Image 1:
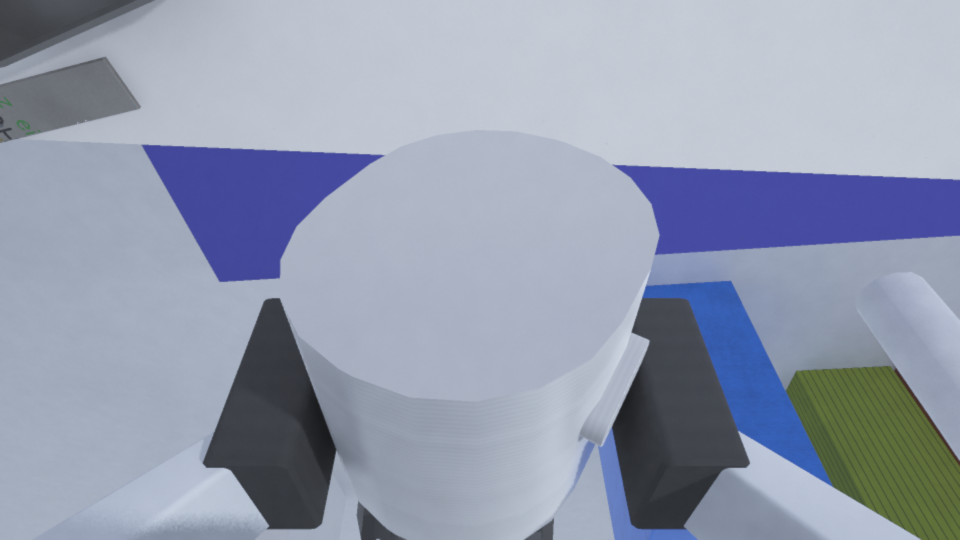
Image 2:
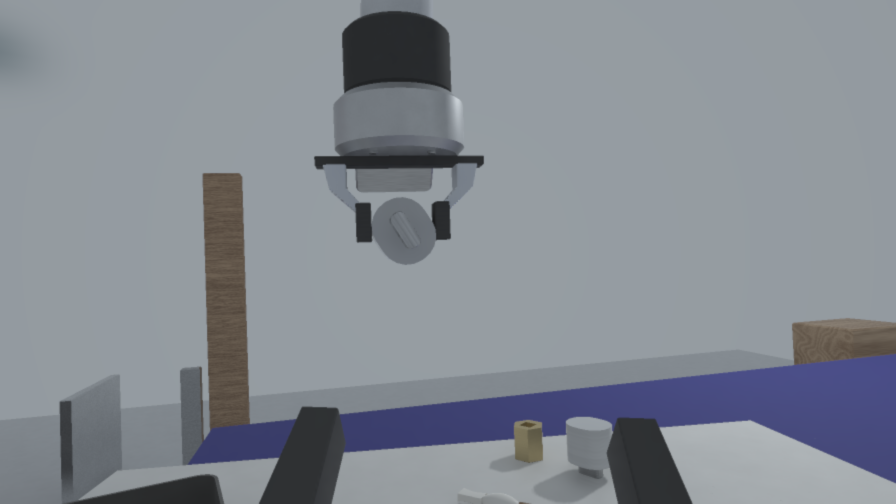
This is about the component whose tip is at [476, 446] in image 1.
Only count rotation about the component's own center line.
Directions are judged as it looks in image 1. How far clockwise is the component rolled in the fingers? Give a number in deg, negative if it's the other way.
31
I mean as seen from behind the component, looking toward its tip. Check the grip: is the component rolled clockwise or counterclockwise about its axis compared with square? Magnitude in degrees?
Clockwise, 31°
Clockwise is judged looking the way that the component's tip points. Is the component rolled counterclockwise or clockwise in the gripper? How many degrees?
Clockwise, 31°
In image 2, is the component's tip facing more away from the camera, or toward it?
Toward
